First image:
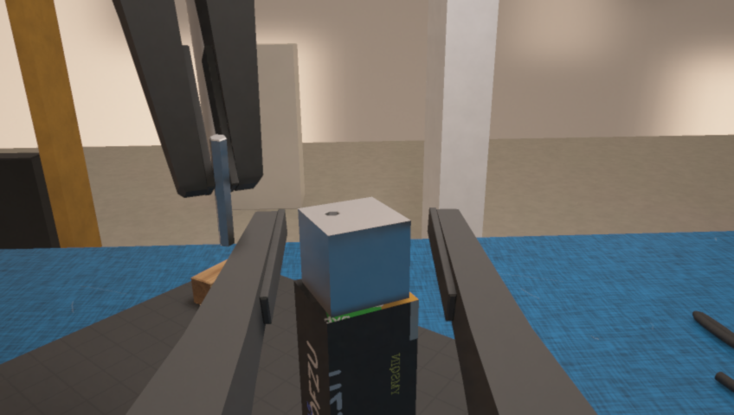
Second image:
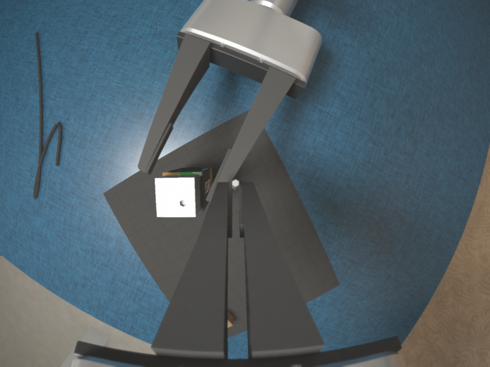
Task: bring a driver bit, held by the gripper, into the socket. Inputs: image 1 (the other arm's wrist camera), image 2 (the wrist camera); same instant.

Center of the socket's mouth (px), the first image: (332,213)
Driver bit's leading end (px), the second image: (234,187)

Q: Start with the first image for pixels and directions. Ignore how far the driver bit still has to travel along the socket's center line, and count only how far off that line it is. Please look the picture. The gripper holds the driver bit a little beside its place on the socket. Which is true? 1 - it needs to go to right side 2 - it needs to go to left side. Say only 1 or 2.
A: 1

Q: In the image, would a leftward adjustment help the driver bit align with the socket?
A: No

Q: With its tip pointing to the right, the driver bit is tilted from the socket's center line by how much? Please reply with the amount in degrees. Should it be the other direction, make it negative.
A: -2

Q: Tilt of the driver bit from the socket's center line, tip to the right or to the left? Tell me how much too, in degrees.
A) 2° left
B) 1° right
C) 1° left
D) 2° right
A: A
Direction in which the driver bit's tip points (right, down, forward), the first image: [-0.06, 0.87, 0.50]

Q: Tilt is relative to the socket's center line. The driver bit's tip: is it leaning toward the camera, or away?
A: away

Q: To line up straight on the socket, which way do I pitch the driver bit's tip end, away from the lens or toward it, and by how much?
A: Toward the lens, 11°
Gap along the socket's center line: 0.5 mm
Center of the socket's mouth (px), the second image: (182,203)
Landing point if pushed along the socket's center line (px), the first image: (227,244)
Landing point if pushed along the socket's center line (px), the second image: (234,186)
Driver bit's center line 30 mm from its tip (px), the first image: (218,148)
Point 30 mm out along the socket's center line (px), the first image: (329,125)
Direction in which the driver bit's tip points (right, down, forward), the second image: [-0.03, 0.08, 1.00]
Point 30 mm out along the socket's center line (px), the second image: (173,212)

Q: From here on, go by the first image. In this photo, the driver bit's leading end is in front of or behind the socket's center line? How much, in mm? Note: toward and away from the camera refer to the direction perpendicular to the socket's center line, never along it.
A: In front, 21.5 mm

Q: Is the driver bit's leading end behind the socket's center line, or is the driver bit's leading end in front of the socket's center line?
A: In front

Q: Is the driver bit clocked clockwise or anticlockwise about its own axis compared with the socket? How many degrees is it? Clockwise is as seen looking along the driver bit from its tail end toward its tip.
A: Can't tell exactly from this view: probably between 9° clockwise and 20° anticlockwise. I'd look again from closer, or from another side.
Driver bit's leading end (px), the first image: (227,243)

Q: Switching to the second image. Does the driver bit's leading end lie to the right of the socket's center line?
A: Yes
